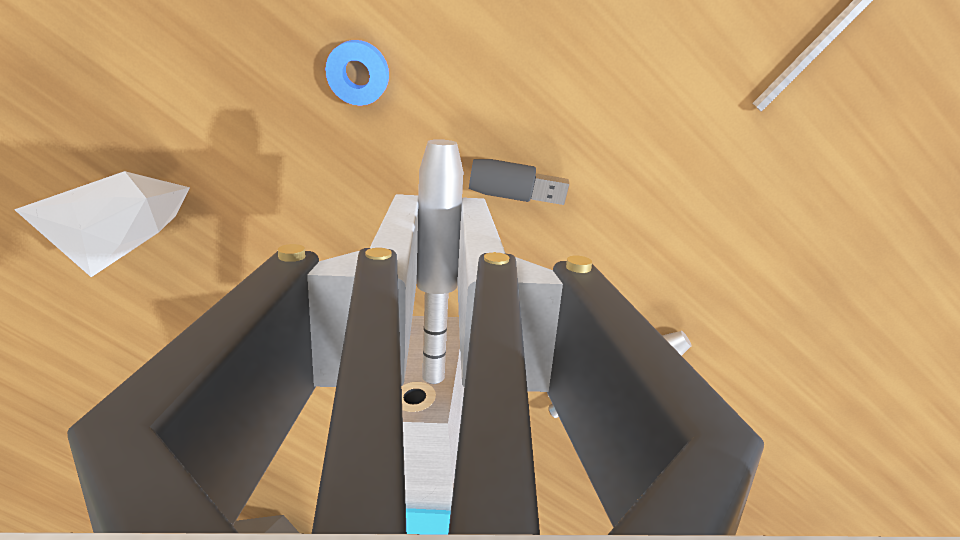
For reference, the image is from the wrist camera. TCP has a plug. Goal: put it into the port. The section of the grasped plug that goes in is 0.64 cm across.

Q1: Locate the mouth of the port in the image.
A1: (414, 396)
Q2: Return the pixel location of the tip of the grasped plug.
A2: (433, 379)
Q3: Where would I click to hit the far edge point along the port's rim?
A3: (414, 388)
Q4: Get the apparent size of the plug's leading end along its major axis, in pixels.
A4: 15
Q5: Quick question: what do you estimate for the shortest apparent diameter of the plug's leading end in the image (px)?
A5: 9
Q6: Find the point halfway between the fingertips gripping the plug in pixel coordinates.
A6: (438, 238)
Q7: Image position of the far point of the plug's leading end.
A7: (432, 375)
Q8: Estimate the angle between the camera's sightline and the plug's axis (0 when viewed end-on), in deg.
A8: 56
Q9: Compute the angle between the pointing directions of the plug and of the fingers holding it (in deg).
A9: 90
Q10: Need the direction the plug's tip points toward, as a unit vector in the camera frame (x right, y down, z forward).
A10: [-0.06, 0.92, 0.39]
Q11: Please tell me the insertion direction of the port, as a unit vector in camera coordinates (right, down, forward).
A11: [0.02, 0.85, 0.53]
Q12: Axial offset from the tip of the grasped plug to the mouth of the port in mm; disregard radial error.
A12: 6.5 mm
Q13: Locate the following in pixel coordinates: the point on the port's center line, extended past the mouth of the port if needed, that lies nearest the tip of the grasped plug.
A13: (412, 379)
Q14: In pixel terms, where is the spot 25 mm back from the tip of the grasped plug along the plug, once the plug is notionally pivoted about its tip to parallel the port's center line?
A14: (427, 309)
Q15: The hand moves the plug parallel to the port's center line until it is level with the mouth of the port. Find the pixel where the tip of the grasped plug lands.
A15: (434, 396)
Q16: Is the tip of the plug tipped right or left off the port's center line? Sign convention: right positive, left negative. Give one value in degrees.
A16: -6
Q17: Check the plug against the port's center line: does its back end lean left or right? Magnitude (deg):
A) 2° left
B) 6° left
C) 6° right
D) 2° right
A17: C
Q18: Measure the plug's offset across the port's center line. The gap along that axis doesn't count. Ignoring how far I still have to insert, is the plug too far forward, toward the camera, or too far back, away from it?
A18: It's too far forward.
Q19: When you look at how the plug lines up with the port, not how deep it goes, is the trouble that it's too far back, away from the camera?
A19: No
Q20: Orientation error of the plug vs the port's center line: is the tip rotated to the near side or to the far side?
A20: near side
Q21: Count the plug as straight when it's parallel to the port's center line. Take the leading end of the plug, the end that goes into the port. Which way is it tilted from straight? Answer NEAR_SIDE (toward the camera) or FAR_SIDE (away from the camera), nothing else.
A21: NEAR_SIDE
